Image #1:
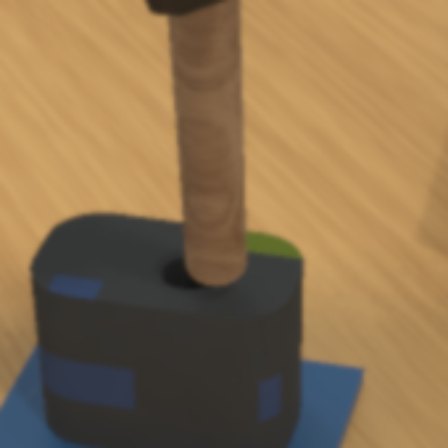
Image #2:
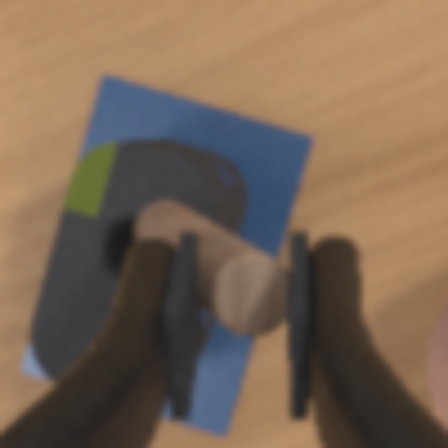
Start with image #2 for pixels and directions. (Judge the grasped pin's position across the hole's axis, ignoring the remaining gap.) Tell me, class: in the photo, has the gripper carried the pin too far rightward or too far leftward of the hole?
It has carried it too far rightward.
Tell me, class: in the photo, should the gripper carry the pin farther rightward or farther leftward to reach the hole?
It should carry it farther leftward.
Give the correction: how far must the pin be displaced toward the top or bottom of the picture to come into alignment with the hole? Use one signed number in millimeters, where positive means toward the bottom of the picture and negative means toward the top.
+3.7 mm
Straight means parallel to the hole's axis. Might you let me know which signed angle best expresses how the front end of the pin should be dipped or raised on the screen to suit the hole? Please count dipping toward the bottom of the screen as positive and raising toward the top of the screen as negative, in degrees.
+2°
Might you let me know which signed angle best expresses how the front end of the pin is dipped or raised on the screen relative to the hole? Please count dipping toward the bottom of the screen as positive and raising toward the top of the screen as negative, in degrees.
-2°
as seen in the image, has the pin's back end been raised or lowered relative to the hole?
it's been lowered.
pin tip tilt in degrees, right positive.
-21
